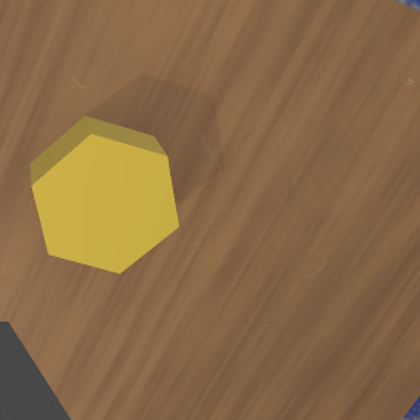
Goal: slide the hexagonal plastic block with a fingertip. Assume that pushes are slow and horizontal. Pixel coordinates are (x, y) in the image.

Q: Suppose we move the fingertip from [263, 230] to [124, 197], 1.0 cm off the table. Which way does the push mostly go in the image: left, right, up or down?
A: left

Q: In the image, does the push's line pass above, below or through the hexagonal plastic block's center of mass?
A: Through it

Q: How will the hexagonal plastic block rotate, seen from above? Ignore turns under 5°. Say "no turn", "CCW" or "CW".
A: no turn
